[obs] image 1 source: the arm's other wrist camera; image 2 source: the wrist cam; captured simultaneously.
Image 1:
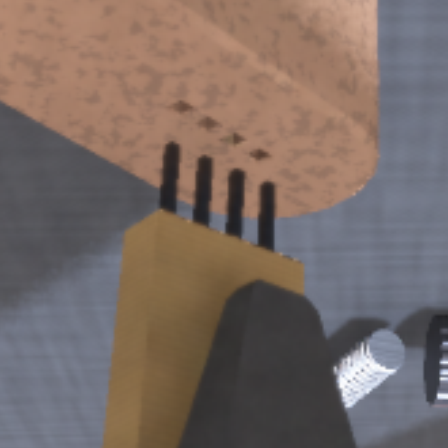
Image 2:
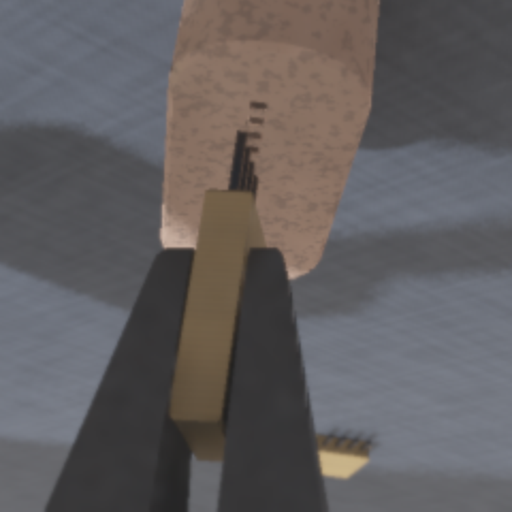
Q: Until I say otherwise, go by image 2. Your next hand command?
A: Twist the held pin connector 11 degrees clockwise, as seen from its tail end. Then push it straight in.
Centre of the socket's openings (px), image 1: (220, 133)
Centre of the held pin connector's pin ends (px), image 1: (221, 165)
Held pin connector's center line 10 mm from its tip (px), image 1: (212, 309)
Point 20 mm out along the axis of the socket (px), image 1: (202, 431)
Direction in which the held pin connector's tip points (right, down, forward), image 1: [-0.03, -0.80, 0.60]
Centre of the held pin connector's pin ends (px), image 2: (248, 155)
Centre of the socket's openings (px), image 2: (254, 129)
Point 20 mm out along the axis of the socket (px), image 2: (219, 372)
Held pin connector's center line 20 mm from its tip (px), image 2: (211, 406)
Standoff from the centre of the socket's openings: 2.5 mm
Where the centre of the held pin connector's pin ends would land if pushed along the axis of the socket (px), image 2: (252, 128)
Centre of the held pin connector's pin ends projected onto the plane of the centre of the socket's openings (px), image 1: (223, 132)
